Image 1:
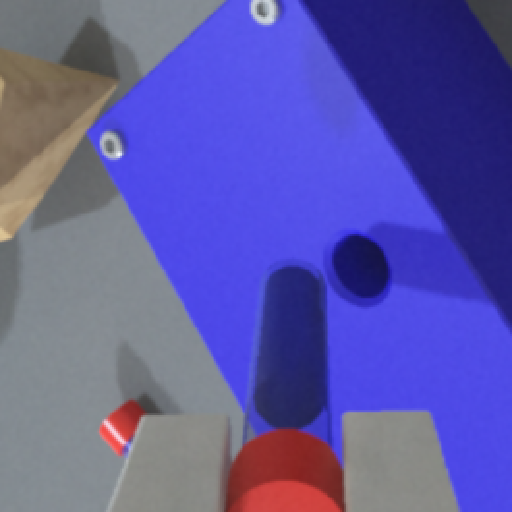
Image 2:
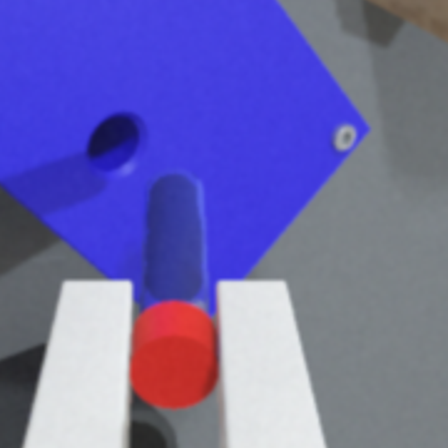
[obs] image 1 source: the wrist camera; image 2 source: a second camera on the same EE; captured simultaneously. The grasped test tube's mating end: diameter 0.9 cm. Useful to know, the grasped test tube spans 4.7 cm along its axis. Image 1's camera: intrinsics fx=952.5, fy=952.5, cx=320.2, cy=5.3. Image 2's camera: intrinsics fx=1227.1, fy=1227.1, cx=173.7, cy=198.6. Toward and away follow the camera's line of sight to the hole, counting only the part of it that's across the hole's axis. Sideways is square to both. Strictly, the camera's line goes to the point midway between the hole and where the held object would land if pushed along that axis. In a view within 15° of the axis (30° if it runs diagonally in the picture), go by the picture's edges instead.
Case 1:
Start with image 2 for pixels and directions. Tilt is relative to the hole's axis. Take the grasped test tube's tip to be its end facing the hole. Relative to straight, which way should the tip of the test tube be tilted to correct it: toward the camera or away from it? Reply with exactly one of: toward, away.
toward
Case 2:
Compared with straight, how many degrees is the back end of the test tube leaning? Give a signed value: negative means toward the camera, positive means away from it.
-26.3°
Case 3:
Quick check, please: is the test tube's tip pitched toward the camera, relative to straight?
No
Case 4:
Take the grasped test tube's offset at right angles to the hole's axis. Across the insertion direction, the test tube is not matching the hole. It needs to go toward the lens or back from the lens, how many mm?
Toward the lens, 2.8 mm.
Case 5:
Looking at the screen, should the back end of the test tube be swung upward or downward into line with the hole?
upward
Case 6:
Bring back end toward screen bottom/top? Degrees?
Toward screen top, 22.2°
